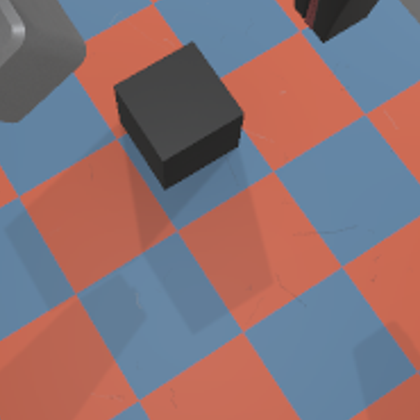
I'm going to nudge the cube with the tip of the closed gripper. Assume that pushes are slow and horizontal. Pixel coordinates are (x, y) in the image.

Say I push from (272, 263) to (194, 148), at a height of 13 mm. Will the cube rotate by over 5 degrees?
No
